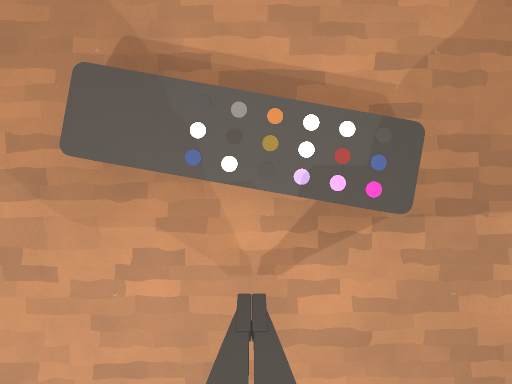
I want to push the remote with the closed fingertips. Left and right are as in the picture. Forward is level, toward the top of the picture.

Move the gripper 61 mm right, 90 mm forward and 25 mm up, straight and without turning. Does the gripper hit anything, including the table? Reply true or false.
false
